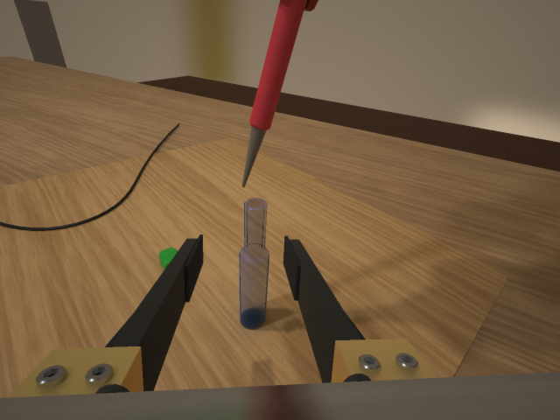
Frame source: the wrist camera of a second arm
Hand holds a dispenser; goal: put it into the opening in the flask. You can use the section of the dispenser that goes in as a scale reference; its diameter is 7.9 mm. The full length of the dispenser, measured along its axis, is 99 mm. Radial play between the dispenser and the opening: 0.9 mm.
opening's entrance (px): (255, 203)
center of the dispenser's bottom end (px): (243, 186)
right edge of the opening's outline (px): (264, 203)
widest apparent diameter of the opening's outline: 17 px
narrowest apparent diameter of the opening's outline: 9 px
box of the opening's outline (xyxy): [247, 199, 264, 208]
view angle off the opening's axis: 58.5 degrees
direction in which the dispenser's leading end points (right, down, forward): [-0.29, 0.87, 0.40]
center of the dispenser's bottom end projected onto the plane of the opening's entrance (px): (243, 204)
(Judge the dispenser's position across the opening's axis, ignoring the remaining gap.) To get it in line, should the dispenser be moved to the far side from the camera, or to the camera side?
To the far side from the camera, 1.8 mm.
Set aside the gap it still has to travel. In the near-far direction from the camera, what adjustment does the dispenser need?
Move it farther from the camera.
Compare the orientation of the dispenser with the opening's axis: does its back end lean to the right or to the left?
right
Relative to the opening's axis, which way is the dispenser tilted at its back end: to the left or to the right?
right
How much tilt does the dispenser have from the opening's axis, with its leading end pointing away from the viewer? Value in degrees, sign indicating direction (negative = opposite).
-6.2
